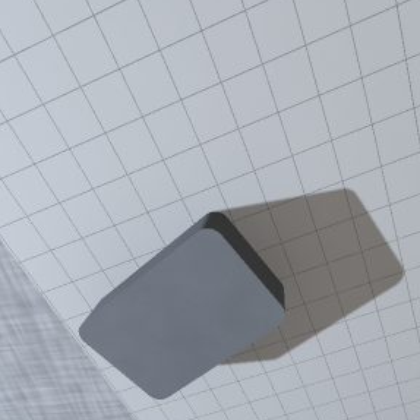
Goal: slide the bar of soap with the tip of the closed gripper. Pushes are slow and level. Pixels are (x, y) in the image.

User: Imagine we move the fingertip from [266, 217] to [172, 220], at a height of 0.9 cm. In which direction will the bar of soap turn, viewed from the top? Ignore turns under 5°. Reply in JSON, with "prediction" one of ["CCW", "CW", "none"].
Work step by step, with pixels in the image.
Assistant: In the image, it goes mostly left.
The center of mass is at [186, 311]. Projected to the push's height, it's at [187, 307].
The push's line passes above the center of mass.
Pushing left, above the center of mass, turns it counterclockwise.
Answer: {"prediction": "CCW"}
